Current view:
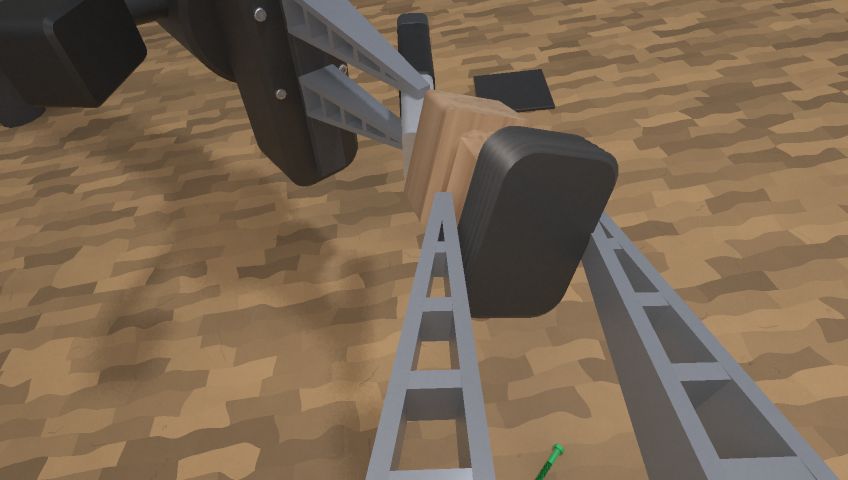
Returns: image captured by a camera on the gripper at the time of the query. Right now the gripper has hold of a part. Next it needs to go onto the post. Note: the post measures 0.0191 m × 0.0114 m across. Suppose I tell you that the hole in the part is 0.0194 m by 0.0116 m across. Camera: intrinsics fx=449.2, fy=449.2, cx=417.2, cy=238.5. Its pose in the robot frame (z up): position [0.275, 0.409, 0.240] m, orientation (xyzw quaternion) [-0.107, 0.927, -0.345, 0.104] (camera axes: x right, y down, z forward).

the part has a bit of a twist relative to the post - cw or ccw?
cw

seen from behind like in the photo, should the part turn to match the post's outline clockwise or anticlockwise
anticlockwise

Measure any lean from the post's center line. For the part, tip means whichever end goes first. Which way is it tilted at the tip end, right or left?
left

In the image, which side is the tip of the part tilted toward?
Left

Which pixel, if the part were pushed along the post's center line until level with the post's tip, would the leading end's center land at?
[449, 131]

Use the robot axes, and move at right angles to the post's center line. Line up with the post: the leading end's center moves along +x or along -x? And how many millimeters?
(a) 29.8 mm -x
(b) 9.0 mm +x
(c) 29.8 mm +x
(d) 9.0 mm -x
b

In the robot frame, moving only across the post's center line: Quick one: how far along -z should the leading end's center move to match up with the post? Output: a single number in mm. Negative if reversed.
+8.6

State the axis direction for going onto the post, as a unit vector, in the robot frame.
[0.31, -0.95, 0.00]

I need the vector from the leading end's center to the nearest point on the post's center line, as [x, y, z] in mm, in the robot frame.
[9.0, 2.9, -8.6]

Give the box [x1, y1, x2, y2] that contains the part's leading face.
[402, 88, 503, 200]

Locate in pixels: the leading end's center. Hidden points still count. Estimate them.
[451, 149]

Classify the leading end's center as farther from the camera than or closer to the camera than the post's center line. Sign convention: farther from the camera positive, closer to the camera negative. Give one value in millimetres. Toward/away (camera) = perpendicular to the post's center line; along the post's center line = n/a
-8.7

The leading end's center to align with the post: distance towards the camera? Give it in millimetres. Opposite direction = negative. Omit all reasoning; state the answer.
-8.7

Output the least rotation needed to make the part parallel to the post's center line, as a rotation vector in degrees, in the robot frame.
[-13, -4, -15]

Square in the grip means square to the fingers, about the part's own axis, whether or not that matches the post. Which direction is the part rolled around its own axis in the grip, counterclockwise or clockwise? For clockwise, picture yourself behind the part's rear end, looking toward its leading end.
Clockwise

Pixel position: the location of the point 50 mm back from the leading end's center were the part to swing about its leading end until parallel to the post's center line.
[472, 293]

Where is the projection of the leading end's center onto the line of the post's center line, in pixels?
[422, 176]

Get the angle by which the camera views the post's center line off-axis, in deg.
38 degrees

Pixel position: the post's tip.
[421, 157]

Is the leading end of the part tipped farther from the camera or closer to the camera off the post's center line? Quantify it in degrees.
Farther, 14 degrees

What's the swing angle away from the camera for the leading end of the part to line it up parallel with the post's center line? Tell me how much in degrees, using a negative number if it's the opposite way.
-14
